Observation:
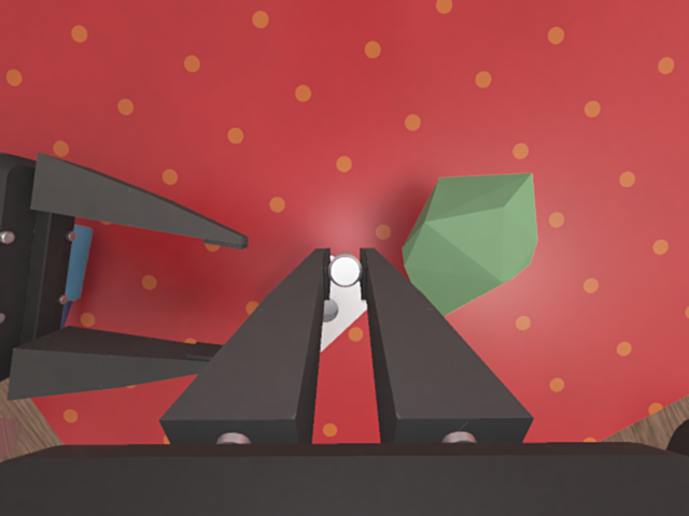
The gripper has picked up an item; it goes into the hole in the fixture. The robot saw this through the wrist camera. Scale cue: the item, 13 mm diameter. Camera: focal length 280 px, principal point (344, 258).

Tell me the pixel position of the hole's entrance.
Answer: (325, 309)
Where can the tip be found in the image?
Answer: (345, 260)
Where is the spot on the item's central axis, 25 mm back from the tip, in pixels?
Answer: (345, 263)
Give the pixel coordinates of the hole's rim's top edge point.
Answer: (325, 296)
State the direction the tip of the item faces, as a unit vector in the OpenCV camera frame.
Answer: [0.00, -0.05, 1.00]
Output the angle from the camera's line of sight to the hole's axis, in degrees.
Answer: 16
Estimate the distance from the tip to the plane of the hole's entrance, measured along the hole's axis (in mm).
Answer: 0
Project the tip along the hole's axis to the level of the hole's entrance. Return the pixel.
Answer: (345, 260)
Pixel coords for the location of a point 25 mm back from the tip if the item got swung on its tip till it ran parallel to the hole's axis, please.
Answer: (344, 265)
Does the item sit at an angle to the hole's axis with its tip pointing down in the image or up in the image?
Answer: Down
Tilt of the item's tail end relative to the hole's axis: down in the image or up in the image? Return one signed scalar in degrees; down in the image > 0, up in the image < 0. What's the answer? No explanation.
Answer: -2
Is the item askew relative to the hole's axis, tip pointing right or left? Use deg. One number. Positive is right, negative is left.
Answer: 0
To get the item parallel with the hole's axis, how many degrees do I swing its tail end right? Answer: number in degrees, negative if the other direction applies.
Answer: 0
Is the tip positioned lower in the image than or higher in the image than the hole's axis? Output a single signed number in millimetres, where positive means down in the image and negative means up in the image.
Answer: -32
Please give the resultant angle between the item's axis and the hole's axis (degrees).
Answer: 2
